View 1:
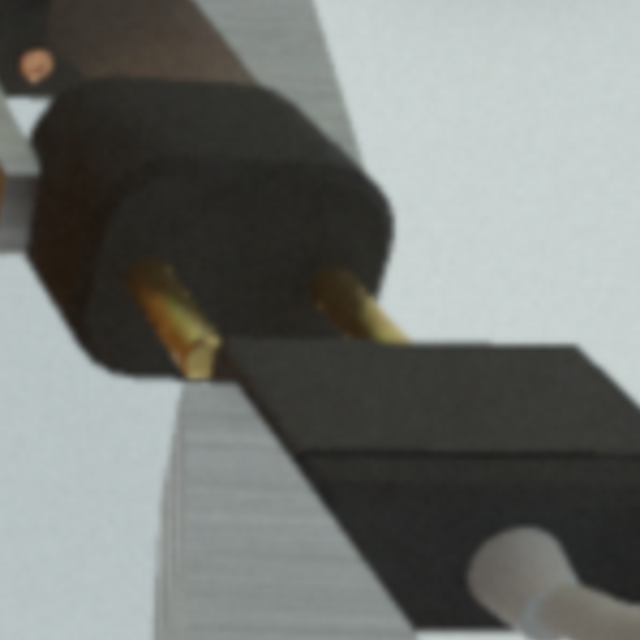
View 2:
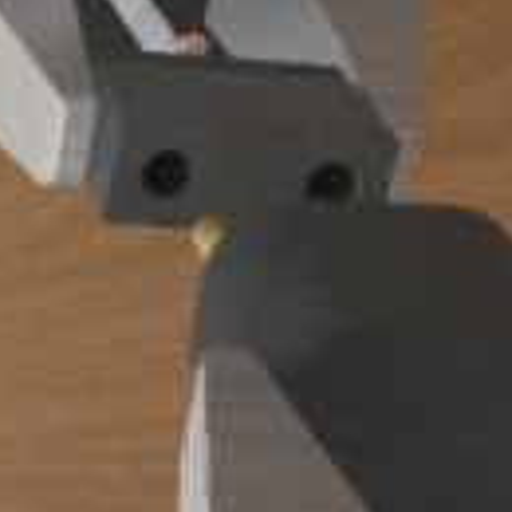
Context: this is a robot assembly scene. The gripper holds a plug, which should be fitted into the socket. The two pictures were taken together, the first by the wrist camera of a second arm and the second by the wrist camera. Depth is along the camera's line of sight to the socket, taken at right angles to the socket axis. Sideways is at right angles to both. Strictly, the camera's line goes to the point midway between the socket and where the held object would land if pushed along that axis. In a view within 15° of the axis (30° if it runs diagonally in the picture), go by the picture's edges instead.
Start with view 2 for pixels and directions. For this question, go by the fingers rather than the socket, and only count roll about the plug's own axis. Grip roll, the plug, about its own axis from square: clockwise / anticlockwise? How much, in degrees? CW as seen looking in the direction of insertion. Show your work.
Across its tip, its midline runs from (192, 229) to (401, 236)
Square in the fingers, that would run from (192, 227) to (400, 238)
So it's rolled about 1° anticlockwise
So: 1 degree anticlockwise
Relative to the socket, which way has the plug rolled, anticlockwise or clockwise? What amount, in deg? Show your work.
Across its tip, its midline runs from (192, 229) to (401, 236)
Matched to the socket, that would run from (193, 226) to (400, 240)
So it's rolled about 2° anticlockwise
So: 2 degrees anticlockwise
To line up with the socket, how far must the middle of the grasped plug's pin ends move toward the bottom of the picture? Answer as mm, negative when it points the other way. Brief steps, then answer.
Tip at (297, 233), socket at (250, 181)
Gap along the axis ≈ 10.2 mm
Pushed straight in, it lands at (271, 194)
Its miss has a component of 13.4 px toward the bottom of the picture
Scale that way ≈ 8.07 px/mm
Offset = 13.4 / 8.07 = 1.7 mm
So: -1.7
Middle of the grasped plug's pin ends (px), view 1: (305, 364)
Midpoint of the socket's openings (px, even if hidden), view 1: (383, 408)
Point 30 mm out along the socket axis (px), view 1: (259, 256)
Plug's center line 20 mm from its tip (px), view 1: (227, 267)
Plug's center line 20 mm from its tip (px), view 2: (357, 320)
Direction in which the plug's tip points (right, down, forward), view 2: [-0.04, -0.42, 0.91]
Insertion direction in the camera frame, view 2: [-0.02, -0.42, 0.91]
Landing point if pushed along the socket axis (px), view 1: (350, 421)
